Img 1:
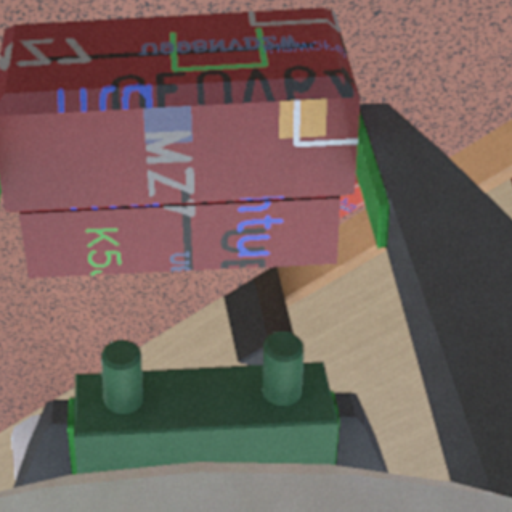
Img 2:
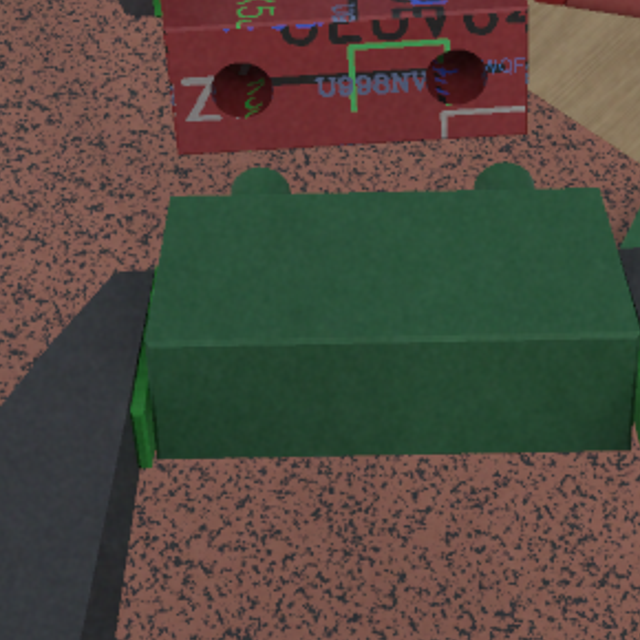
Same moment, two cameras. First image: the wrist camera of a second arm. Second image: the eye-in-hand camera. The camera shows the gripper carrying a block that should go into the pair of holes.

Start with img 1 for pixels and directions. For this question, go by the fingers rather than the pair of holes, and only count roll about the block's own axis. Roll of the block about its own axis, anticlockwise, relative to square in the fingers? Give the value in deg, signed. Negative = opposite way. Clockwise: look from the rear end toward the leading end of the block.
-2

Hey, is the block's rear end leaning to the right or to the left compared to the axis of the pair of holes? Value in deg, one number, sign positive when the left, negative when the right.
1

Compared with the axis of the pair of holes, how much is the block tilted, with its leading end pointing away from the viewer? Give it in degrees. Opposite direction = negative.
1

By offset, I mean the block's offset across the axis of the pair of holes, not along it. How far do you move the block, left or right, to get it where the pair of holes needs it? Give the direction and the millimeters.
2.6 mm left

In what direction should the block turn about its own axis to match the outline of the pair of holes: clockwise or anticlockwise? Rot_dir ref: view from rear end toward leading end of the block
Anticlockwise
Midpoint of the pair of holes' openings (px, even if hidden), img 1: [179, 230]
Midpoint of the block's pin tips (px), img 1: [202, 347]
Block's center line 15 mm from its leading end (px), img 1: [202, 412]
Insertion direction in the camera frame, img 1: [-0.06, -0.83, -0.55]
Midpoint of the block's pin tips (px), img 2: [381, 188]
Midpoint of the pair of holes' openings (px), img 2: [349, 84]
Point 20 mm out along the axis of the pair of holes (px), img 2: [355, 170]
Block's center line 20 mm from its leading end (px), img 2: [387, 296]
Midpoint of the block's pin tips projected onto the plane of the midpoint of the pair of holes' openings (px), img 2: [371, 81]
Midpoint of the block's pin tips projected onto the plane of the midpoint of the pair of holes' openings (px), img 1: [197, 230]

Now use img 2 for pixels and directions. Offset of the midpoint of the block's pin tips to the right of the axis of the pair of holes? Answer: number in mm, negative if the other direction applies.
2.6

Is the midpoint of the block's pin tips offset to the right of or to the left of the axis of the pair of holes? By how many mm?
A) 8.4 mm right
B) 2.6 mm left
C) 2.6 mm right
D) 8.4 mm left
C
